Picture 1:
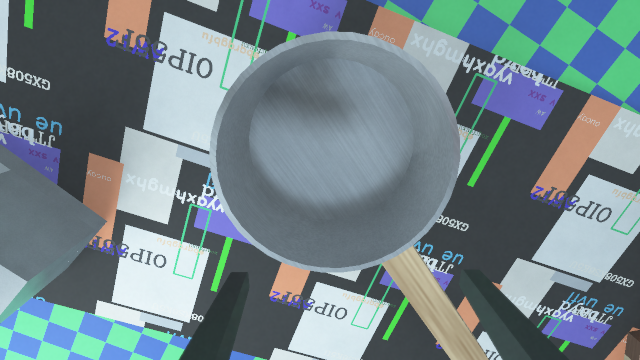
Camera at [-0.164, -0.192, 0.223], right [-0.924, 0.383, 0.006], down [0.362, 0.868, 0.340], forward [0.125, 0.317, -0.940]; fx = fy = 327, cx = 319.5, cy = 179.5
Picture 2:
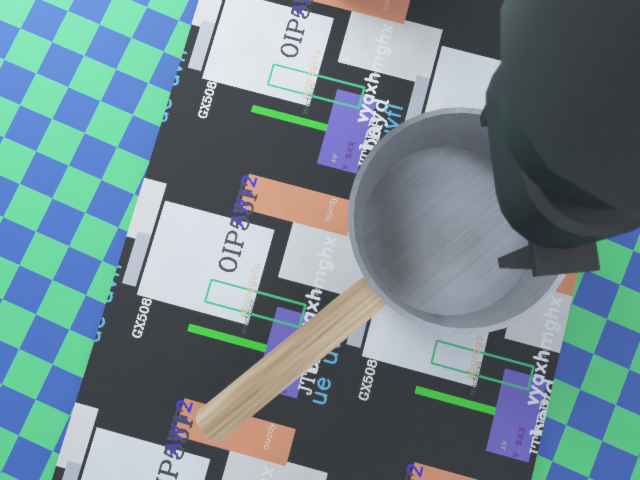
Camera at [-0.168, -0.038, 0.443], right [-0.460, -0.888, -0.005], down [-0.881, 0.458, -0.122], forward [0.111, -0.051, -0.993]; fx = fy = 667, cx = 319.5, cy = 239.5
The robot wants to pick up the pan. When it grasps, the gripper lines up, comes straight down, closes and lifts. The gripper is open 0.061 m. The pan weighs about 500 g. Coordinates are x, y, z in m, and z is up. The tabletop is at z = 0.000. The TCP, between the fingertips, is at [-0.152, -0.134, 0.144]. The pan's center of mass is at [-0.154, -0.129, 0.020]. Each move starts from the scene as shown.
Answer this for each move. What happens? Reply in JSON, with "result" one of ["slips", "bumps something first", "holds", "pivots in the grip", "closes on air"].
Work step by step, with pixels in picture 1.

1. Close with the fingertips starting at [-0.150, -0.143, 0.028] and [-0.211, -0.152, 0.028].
Open fingertips: [327, 150] and [417, 97]
Their height above the table: 0.028 m
Way in: a finger hits the pan at [436, 94].
Answer: {"result": "bumps something first"}

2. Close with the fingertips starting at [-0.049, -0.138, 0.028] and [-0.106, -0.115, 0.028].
Open fingertips: [187, 213] and [280, 212]
Their height above the table: 0.028 m
Way in: clear.
The fingers overlap it by 0.025 m from their tips.
Width at the pads: 0.012 m
Once gripped, the pads press on it about 30° from head-on.
Weight: about 500 g
Center of mass: [340, 163], 0.064 m horizontally from the middle of where it's gripped
That's more twist than the pads can resist.
Answer: {"result": "pivots in the grip"}
